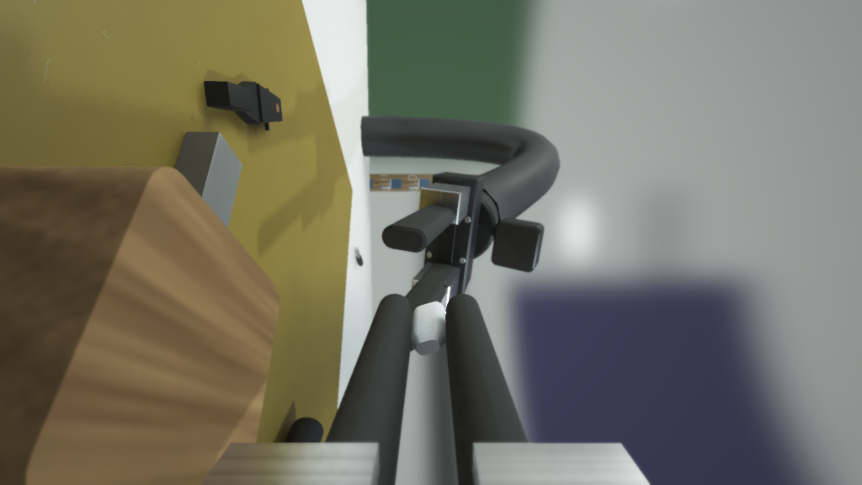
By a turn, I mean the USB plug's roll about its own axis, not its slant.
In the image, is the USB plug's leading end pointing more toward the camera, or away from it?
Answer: away
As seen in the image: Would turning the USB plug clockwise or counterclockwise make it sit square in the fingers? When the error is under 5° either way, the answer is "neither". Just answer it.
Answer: clockwise
